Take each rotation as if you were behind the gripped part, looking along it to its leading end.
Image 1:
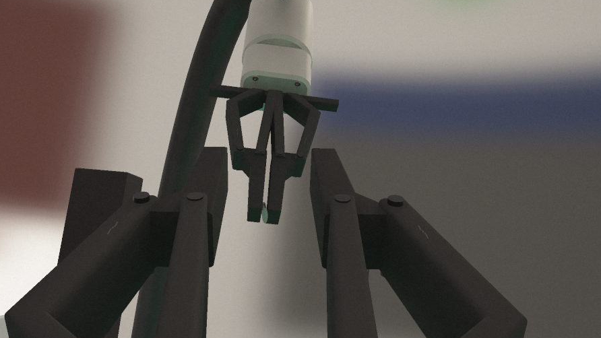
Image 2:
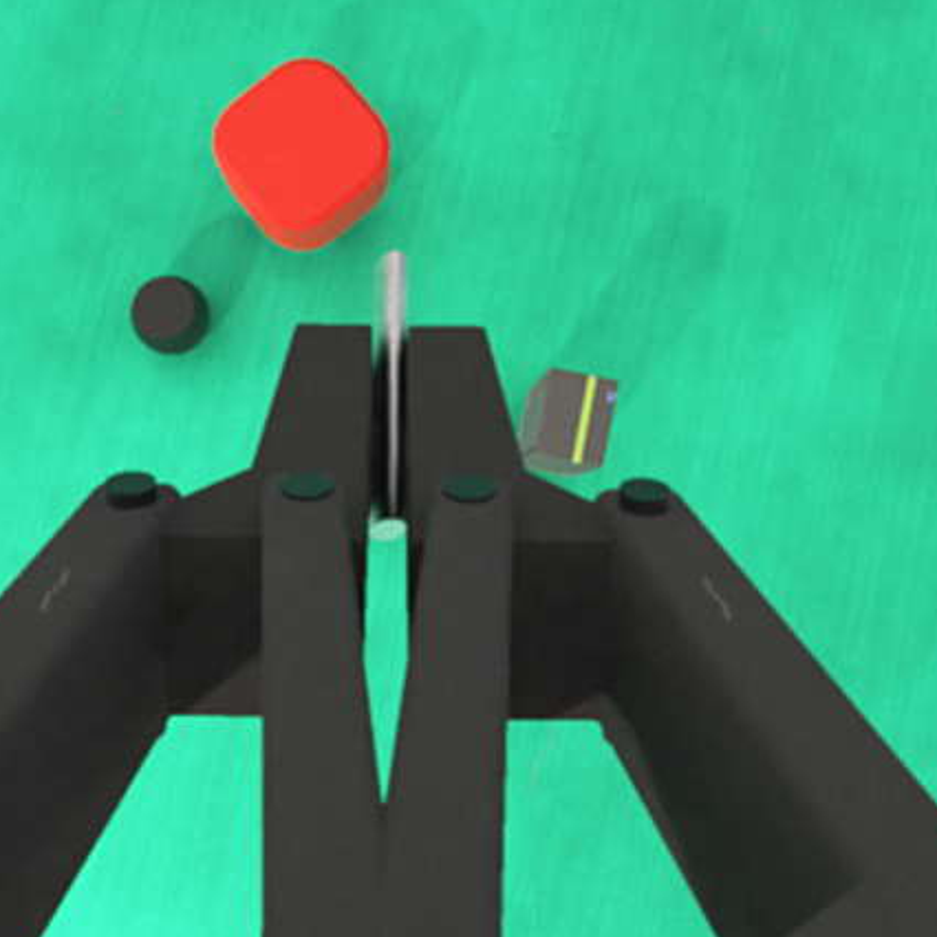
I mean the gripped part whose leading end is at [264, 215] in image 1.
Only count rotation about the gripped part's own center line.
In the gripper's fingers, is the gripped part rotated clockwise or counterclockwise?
clockwise
